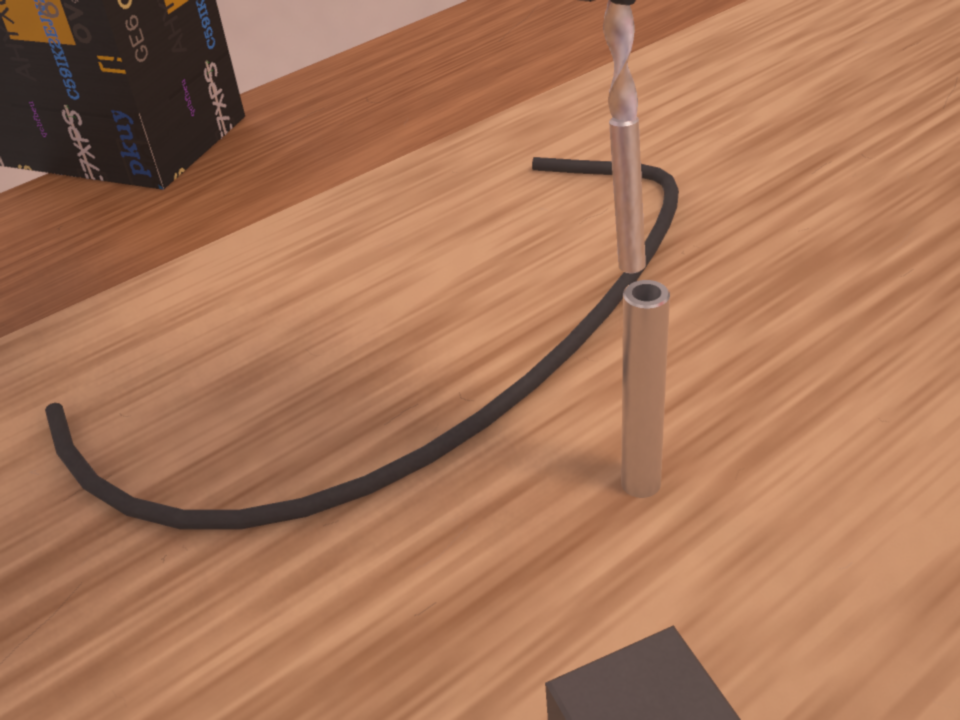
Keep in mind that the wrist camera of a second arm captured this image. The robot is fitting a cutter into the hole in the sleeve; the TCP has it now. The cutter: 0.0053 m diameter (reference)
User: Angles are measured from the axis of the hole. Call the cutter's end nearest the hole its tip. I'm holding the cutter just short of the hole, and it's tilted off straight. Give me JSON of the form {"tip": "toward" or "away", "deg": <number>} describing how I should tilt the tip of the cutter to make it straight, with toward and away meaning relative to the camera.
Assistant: {"tip": "away", "deg": 5}

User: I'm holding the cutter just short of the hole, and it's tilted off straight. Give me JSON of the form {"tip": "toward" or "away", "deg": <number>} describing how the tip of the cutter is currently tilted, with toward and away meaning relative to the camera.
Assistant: {"tip": "toward", "deg": 5}

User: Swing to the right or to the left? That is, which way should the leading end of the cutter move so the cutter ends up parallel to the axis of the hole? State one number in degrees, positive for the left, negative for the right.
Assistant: 4

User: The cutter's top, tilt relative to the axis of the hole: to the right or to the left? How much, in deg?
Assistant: left, 4°
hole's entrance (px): (646, 292)
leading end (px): (632, 267)
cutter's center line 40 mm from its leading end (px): (621, 70)
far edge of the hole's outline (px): (646, 283)
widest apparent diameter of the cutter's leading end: 22 px
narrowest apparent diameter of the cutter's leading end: 11 px
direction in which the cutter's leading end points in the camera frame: [0.13, 0.81, 0.57]
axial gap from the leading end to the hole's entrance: 6 mm
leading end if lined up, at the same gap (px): (647, 267)
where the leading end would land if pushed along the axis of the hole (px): (631, 292)
